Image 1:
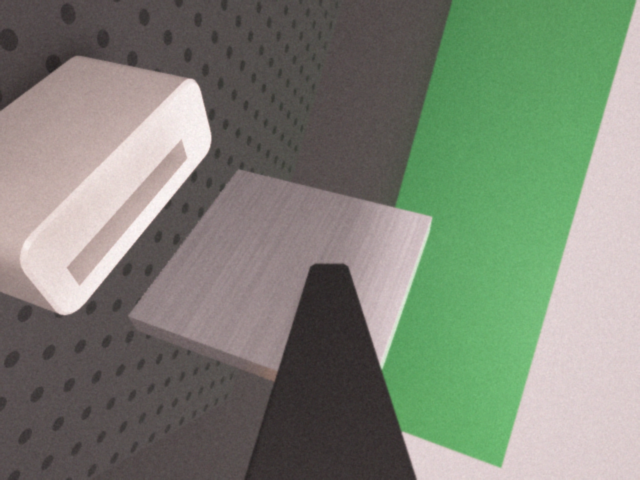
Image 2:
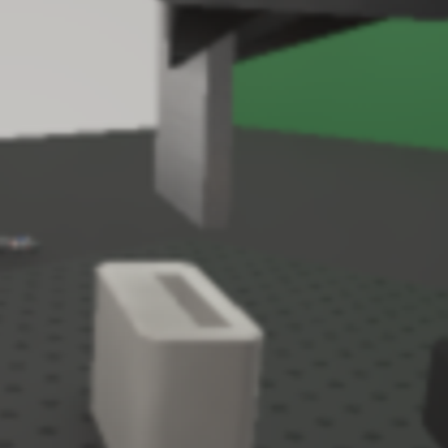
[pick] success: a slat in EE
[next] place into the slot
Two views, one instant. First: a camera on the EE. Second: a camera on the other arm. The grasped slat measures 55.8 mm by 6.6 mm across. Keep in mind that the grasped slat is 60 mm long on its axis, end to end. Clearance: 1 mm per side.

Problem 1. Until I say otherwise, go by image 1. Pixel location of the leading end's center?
[192, 241]
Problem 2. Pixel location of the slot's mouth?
[135, 205]
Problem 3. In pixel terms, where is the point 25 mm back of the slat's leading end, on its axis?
[273, 265]
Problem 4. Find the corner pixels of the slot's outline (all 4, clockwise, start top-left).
[181, 138], [187, 158], [79, 286], [66, 267]
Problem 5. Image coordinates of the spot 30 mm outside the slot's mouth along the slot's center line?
[220, 230]
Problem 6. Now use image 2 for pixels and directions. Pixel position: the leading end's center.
[188, 207]
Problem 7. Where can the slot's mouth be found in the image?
[189, 298]
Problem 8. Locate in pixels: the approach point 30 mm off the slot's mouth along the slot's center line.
[195, 190]
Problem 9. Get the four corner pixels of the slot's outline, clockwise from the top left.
[153, 274], [181, 274], [232, 326], [198, 327]
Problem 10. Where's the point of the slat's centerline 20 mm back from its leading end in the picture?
[190, 131]
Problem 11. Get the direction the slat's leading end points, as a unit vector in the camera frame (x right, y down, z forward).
[0.00, 0.98, 0.18]
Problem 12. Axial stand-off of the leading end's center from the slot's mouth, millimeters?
26.7 mm
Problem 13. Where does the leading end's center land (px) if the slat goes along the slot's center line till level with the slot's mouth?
[183, 306]
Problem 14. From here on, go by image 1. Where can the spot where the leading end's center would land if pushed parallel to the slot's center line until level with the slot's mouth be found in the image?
[113, 217]
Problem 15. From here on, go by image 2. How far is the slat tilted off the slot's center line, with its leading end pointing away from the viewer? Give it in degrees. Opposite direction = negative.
1
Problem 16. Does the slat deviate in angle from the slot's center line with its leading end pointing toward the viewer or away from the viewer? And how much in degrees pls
1° away
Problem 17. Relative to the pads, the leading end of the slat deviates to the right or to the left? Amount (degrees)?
2° right
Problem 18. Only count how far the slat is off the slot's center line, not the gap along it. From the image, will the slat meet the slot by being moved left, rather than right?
No
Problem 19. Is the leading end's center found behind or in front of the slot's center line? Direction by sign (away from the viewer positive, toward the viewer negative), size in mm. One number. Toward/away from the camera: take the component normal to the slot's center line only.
-9.6
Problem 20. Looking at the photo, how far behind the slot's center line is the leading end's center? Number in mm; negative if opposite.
-9.6
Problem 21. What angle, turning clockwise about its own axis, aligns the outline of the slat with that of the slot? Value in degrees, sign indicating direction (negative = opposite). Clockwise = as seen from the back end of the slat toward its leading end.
0
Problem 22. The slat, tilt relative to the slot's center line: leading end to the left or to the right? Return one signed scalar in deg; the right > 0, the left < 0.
1
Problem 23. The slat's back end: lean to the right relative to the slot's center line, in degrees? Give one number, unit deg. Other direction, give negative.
-1
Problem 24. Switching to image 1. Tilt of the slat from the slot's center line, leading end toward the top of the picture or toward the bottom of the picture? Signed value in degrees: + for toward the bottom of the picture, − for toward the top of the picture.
0
